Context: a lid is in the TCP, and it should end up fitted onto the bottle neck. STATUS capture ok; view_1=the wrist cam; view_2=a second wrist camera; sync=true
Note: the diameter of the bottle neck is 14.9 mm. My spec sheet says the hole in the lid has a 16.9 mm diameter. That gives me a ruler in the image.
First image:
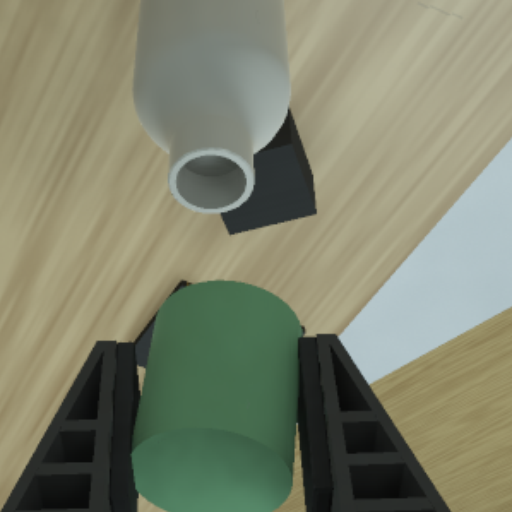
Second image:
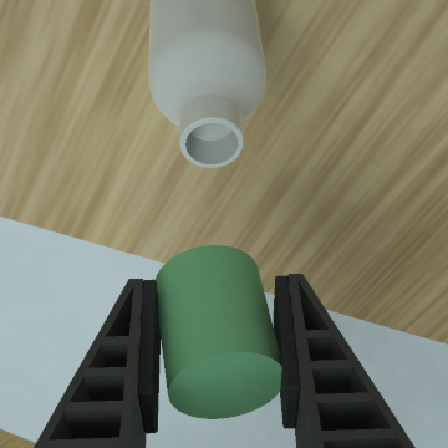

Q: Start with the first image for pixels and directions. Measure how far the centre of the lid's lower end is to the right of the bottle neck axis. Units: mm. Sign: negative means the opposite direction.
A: 3

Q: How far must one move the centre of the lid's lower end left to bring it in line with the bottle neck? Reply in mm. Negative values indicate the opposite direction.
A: 3

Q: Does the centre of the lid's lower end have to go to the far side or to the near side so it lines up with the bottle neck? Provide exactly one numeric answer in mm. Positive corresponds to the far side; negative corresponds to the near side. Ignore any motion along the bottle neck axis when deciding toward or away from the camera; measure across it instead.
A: 4

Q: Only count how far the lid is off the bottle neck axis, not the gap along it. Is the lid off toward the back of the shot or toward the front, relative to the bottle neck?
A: Toward the front

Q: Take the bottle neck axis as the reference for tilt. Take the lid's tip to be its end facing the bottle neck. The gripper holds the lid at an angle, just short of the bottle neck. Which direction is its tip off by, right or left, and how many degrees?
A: Right, 6 degrees

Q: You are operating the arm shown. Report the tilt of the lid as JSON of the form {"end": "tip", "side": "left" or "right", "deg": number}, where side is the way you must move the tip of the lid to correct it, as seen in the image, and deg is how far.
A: {"end": "tip", "side": "left", "deg": 6}

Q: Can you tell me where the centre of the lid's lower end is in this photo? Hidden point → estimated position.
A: (228, 330)

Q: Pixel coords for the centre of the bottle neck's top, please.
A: (211, 182)

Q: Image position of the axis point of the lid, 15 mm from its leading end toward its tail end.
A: (217, 413)

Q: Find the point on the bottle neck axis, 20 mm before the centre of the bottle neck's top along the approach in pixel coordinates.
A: (210, 264)

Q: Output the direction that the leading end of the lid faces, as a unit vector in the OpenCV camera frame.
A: [0.10, -0.72, 0.69]

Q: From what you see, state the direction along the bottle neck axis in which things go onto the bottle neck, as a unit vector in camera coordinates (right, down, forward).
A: [-0.01, -0.72, 0.69]

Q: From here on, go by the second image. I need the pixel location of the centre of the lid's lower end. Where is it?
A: (206, 280)

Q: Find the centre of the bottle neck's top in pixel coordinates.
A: (212, 144)

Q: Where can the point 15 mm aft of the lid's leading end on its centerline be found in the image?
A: (218, 340)

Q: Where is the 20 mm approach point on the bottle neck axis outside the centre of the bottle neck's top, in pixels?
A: (216, 203)

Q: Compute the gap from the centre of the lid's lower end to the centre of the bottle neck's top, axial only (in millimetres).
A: 38

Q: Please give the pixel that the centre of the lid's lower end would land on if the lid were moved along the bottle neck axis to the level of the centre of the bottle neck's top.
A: (200, 158)

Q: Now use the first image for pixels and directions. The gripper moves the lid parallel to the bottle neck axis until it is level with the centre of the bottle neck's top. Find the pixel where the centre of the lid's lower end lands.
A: (226, 163)

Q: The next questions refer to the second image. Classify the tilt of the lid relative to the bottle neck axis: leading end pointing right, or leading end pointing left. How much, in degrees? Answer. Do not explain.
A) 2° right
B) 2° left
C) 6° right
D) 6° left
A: D

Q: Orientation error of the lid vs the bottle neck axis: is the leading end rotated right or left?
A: Left
